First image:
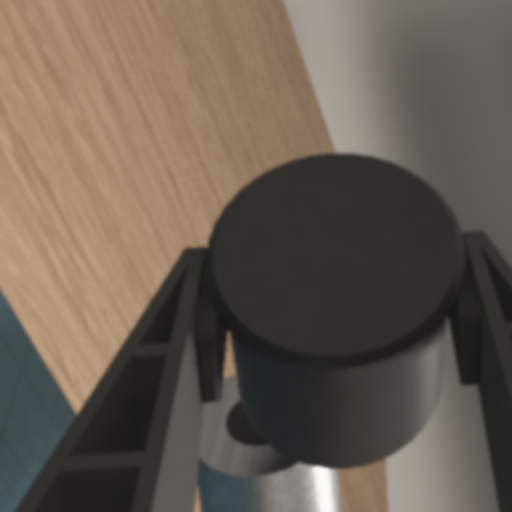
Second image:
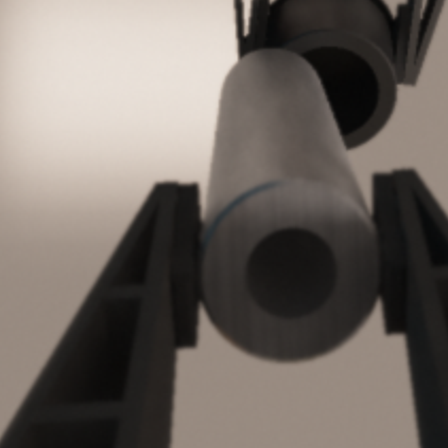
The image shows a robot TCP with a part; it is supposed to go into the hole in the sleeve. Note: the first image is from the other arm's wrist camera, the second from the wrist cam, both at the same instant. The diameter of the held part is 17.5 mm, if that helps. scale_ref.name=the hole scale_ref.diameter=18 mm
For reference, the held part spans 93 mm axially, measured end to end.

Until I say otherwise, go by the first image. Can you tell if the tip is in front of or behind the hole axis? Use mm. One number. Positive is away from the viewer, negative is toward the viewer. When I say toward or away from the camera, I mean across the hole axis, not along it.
-0.5
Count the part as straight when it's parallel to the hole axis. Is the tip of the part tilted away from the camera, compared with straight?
Yes
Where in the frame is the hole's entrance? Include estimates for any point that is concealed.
(340, 371)
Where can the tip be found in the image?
(260, 418)
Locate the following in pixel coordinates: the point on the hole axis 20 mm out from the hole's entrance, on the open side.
(344, 453)
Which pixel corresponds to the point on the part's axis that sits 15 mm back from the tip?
(271, 506)
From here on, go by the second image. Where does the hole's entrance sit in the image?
(328, 92)
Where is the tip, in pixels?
(271, 99)
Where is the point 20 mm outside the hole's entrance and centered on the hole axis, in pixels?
(329, 146)
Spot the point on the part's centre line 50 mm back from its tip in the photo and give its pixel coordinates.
(279, 166)
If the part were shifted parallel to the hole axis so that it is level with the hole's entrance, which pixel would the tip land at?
(273, 80)
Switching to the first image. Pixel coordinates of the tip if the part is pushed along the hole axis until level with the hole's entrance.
(256, 385)
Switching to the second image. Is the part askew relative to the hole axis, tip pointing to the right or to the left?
Left
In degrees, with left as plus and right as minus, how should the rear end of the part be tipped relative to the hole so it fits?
+3°
